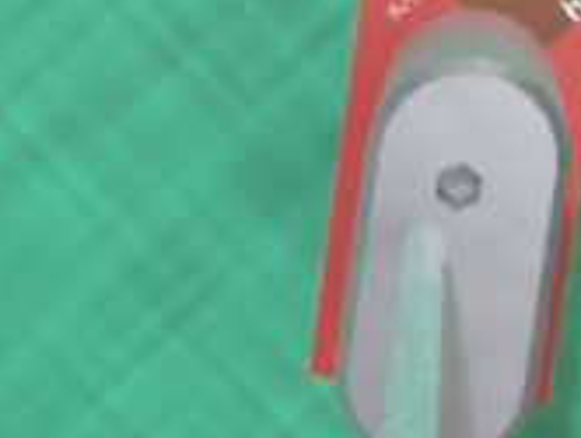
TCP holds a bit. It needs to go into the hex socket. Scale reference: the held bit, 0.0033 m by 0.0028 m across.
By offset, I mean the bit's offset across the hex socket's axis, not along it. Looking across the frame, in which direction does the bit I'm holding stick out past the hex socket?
To the left.

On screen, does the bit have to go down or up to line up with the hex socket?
Up

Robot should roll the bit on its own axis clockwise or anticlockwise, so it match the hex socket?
clockwise

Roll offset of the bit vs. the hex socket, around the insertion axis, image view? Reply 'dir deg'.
ccw 9
